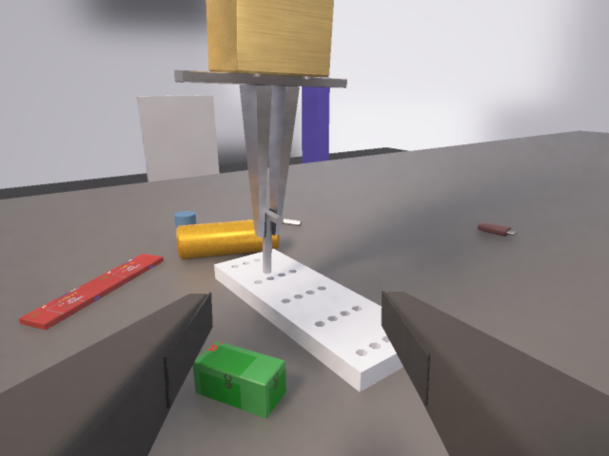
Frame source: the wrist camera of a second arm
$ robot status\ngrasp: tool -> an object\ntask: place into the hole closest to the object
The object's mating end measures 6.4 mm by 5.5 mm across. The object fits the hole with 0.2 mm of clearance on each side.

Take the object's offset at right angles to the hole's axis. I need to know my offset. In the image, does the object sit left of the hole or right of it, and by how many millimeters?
Left of it, 2 mm
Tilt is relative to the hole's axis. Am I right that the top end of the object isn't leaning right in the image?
No
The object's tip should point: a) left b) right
b
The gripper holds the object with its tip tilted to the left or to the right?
The tip is tilted to the left.
